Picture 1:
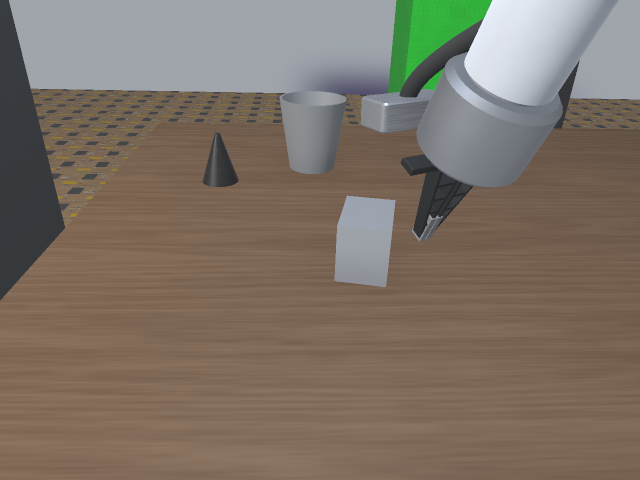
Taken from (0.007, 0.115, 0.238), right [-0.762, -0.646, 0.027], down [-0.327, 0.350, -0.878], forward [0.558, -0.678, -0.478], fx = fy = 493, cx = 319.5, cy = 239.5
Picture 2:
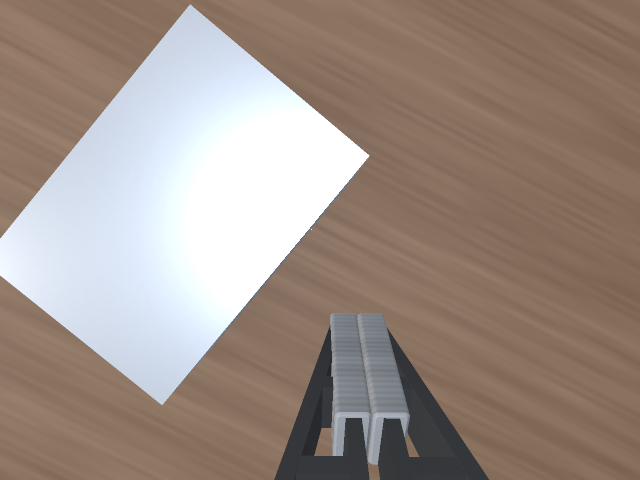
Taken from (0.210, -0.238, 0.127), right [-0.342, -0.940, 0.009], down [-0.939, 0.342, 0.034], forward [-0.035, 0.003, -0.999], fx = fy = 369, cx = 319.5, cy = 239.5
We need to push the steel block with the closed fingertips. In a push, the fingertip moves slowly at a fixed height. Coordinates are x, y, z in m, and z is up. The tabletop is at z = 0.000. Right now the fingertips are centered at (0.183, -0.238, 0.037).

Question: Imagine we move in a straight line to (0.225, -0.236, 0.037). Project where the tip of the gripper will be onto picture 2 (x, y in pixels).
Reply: (287, 172)

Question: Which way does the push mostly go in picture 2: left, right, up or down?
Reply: up

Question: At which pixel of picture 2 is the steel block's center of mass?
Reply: (214, 213)

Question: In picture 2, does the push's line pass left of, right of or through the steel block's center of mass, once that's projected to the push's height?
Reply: Right of it

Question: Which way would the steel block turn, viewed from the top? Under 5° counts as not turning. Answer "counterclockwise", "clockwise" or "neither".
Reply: counterclockwise

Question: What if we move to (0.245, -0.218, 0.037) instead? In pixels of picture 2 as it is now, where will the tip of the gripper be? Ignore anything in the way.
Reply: (188, 121)
